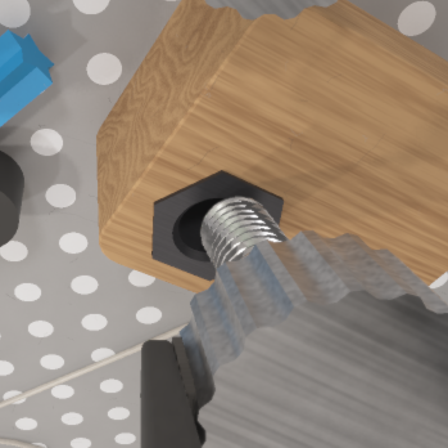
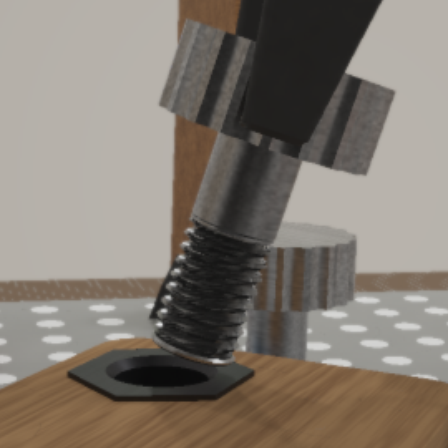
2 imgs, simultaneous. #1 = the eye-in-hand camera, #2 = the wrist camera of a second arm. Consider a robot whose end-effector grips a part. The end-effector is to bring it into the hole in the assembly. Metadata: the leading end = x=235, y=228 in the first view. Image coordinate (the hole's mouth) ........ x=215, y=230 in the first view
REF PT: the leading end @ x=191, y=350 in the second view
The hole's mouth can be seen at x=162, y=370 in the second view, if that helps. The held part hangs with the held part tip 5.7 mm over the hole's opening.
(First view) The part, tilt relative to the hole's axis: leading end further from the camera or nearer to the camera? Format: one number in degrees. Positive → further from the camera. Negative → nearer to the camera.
15

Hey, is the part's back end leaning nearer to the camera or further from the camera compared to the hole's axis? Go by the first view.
Nearer

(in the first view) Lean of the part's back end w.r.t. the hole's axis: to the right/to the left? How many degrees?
Right, 6°

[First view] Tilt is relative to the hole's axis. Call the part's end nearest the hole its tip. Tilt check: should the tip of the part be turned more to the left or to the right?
right

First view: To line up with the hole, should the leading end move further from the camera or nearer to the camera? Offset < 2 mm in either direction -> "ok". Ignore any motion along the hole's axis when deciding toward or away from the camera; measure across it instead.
Further

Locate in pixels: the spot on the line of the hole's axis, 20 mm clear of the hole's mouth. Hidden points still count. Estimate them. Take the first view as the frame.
x=230, y=284

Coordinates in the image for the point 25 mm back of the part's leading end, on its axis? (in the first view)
x=263, y=276

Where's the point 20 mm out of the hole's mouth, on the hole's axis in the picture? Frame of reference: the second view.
x=164, y=283

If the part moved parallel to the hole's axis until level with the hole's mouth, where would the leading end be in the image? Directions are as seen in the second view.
x=190, y=375

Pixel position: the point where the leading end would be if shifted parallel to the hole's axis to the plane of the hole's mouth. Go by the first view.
x=230, y=214

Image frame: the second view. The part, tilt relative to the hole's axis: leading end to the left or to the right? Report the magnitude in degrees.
Left, 16°

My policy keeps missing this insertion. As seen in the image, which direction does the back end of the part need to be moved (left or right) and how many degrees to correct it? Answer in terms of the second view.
Left, 16 degrees
